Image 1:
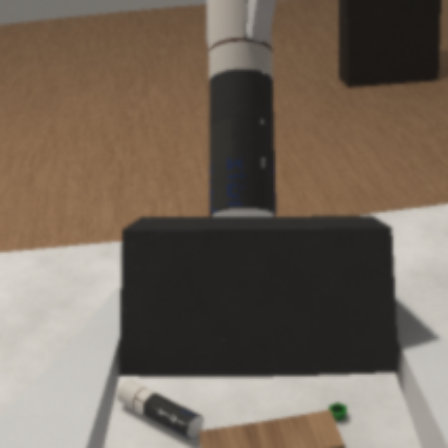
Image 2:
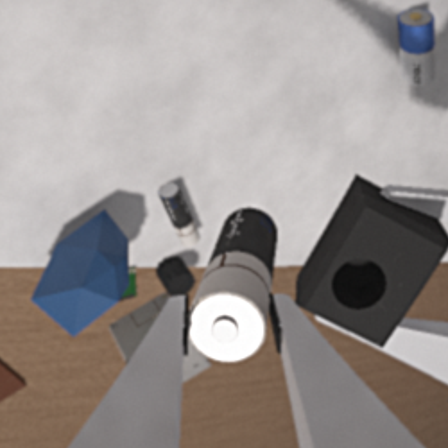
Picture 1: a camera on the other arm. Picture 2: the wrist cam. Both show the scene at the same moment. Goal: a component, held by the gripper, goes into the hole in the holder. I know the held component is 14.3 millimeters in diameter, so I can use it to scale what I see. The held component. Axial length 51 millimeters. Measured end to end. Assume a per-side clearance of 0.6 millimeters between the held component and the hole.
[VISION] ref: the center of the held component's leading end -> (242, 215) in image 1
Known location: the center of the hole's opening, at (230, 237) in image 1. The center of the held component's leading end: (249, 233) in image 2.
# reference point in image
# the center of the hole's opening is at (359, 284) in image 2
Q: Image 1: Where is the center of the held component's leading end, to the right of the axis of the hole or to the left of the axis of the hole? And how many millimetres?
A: right, 2.3 mm
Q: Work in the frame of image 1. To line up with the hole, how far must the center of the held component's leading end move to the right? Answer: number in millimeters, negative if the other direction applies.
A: -2.3
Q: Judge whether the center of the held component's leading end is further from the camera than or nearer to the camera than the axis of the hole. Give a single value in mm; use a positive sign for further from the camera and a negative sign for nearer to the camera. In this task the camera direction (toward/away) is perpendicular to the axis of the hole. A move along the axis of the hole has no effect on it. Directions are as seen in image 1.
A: 34.6
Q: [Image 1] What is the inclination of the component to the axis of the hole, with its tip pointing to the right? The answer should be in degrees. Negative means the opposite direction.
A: 0
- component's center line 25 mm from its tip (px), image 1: (241, 104)
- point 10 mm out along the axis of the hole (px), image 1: (230, 177)
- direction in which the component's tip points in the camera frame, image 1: [0.01, 0.96, -0.28]
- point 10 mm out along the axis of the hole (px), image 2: (362, 300)
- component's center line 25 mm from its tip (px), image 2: (239, 273)
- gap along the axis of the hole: 11.2 mm
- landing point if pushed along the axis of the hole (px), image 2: (253, 219)
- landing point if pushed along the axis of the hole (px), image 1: (243, 268)
